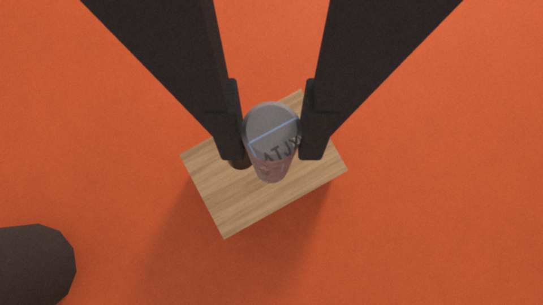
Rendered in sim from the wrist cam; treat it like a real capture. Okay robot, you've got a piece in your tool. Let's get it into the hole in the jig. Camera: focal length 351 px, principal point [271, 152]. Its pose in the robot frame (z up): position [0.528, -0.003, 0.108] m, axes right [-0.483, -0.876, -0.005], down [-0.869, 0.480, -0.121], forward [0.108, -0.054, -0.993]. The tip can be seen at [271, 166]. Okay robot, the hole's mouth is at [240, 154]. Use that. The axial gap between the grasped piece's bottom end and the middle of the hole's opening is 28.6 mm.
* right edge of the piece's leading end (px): [285, 166]
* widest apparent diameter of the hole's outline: 31 px
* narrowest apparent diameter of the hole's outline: 30 px
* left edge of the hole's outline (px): [225, 154]
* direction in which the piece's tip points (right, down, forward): [0.00, 0.16, 0.99]
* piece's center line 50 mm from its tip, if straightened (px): [271, 159]
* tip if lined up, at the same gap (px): [237, 149]
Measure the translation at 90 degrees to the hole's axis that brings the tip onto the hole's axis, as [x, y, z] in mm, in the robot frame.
[21.0, 14.5, 0.0]
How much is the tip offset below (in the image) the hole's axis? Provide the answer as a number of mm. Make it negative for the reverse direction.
+11
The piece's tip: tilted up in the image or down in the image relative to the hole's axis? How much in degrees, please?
down, 2 degrees
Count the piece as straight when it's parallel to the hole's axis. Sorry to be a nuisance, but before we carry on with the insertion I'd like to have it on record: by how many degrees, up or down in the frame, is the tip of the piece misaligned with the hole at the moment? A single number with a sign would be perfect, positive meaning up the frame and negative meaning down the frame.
-2°
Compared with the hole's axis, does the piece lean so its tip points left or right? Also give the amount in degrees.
0 degrees
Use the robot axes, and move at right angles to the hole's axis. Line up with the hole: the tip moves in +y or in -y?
+y
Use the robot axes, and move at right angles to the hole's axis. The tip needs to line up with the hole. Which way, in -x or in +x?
+x
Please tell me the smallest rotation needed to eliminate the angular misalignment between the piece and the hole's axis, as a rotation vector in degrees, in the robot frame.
[-1, -2, 0]
